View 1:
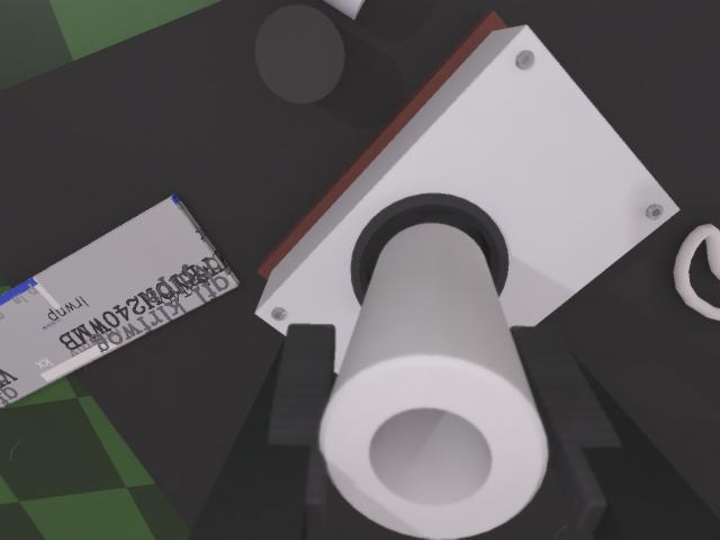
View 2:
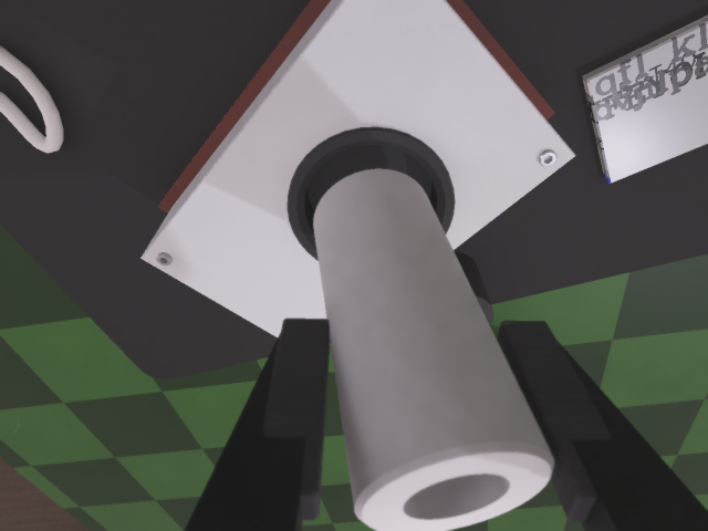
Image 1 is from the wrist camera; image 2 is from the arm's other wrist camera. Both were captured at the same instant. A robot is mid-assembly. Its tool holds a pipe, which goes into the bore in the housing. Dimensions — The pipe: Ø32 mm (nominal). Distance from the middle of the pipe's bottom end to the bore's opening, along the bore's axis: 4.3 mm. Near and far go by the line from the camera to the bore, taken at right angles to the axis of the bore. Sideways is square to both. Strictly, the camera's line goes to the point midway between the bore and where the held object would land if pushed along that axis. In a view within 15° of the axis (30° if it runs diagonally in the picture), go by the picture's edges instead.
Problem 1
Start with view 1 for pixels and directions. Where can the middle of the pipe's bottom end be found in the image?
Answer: (430, 277)
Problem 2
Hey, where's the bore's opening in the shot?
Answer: (429, 272)
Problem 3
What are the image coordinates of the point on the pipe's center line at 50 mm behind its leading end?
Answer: (429, 372)
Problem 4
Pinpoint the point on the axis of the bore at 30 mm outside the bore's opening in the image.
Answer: (447, 325)
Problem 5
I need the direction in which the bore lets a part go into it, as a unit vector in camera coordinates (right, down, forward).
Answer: [0.00, -0.42, 0.91]
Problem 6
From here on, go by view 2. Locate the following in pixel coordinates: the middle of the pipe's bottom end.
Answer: (372, 220)
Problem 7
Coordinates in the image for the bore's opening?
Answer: (370, 211)
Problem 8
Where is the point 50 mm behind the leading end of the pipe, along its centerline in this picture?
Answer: (419, 376)
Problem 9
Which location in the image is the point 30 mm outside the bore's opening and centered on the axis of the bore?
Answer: (374, 280)
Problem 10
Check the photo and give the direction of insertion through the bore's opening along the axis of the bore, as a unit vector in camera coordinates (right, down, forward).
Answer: [0.00, -0.62, 0.79]
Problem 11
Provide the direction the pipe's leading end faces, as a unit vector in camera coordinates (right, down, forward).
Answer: [-0.15, -0.67, 0.73]
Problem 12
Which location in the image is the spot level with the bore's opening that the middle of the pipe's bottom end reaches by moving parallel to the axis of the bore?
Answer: (371, 212)
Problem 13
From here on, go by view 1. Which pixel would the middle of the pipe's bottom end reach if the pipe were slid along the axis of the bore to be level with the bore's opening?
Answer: (428, 271)
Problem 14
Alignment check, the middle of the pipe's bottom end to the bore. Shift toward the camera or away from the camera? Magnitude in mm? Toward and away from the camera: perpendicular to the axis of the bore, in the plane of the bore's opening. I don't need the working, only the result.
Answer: away, 0.4 mm
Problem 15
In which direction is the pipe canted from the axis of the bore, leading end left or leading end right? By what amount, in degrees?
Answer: right, 6 deg
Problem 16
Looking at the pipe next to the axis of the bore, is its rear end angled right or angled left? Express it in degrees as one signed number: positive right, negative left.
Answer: -6
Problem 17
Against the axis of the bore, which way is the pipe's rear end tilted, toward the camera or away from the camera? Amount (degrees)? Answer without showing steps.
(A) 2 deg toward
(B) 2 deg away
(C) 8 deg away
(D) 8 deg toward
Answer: D
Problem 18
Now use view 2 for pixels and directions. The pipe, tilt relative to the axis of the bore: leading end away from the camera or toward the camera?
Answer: toward
